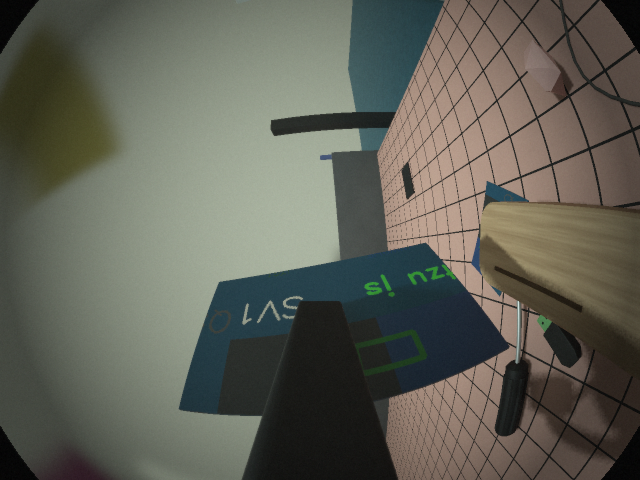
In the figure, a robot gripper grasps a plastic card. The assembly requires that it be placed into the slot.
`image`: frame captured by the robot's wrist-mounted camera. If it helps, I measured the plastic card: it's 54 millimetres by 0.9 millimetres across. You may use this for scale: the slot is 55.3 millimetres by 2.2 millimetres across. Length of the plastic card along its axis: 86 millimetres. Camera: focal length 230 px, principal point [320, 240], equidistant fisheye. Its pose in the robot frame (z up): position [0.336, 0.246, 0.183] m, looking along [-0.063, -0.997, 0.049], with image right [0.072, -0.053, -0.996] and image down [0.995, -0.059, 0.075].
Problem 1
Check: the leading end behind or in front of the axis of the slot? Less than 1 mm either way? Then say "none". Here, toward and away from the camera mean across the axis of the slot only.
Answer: in front
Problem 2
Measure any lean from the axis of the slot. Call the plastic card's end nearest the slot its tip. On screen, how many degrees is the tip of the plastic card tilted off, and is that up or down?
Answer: 7°, up
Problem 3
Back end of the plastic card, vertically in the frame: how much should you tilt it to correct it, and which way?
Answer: 7°, up
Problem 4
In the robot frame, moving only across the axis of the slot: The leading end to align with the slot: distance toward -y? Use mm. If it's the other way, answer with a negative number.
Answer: 2.5
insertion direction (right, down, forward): [1.00, -0.08, -0.05]
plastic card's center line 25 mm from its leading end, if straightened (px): [390, 294]
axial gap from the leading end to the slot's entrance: 39.1 mm
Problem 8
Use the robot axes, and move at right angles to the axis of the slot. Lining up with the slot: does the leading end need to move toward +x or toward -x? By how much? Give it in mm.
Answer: 6.7 mm +x
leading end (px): [462, 284]
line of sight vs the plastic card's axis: 58°
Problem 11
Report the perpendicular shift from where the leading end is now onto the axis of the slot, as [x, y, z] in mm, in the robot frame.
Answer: [6.7, -2.5, 0.0]
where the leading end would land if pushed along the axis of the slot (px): [535, 269]
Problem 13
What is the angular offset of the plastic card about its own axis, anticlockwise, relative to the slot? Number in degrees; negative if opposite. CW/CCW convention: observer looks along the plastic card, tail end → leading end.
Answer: -21
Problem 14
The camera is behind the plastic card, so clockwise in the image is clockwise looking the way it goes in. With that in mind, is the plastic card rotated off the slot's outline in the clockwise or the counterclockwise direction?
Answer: It's rotated off in the clockwise direction.
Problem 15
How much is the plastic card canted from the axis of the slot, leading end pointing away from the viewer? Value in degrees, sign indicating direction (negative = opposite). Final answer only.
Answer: 1
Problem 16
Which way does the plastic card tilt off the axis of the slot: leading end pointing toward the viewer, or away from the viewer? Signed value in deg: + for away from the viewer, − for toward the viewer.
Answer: 1
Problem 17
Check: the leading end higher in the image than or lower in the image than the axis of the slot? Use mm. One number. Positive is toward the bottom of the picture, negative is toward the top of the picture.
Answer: -5.9
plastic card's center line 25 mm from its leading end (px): [392, 305]
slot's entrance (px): [531, 285]
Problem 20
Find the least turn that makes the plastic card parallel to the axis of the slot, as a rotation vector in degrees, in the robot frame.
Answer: [3, -7, 0]
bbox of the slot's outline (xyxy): [493, 265, 581, 312]
